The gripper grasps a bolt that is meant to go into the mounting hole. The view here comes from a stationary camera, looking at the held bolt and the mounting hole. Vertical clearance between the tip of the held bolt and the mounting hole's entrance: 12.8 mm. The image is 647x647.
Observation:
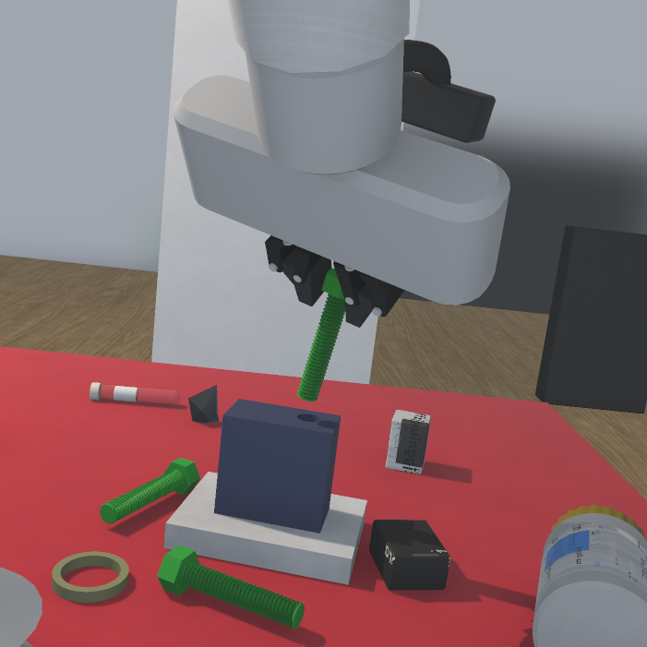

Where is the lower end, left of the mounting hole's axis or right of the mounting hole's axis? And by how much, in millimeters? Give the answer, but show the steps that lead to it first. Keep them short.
Lower end at (306, 396), mounting hole at (308, 417)
Gap along the axis ≈ 12.8 mm
Pushed straight in, it lands at (304, 419)
Its miss has a component of 3.9 px left
Scale that way ≈ 1.82 px/mm
Offset = 3.9 / 1.82 = 2.1 mm
Answer: left, 2.1 mm
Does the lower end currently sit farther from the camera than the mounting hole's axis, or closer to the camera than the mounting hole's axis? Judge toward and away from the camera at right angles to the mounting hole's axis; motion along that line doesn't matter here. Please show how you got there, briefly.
Lower end at (306, 396), mounting hole at (308, 417)
Gap along the axis ≈ 12.8 mm
Pushed straight in, it lands at (304, 419)
Its miss has a component of 1.9 px closer to the camera
Scale that way ≈ 0.61 px/mm
Offset = 1.9 / 0.61 = 3.1 mm
Answer: closer
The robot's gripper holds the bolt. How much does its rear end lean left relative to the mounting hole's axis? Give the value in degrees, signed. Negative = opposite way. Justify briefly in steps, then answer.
Lower end at (306, 396)
50 mm back along its center line: (333, 312)
If it were straight, that would be at (317, 307)
The difference has a component of 16.9 px right
At about 1.89 px/mm, that's 16.9 / 1.89 = 8.9 mm
Its rear end leans asin(8.9 / 50) = 10° that way, so its lower end points left
Answer: -10
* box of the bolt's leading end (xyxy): [296, 392, 317, 401]
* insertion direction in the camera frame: [-0.11, 0.97, 0.20]
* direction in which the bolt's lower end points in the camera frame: [-0.29, 0.92, 0.27]
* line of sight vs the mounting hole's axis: 71°
